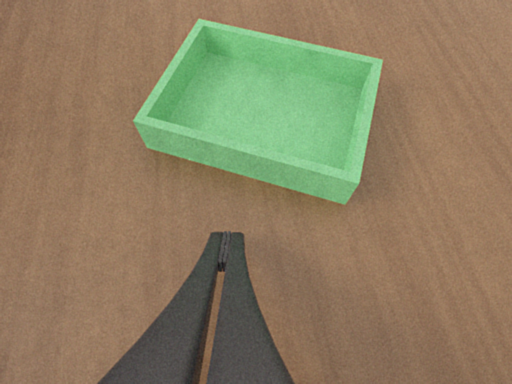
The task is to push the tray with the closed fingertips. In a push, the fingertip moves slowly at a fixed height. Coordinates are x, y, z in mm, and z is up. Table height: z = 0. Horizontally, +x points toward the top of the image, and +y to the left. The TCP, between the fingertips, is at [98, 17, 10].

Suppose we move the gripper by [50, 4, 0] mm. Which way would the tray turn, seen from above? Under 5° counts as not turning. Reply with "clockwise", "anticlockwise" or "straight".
clockwise

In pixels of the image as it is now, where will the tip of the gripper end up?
[223, 127]
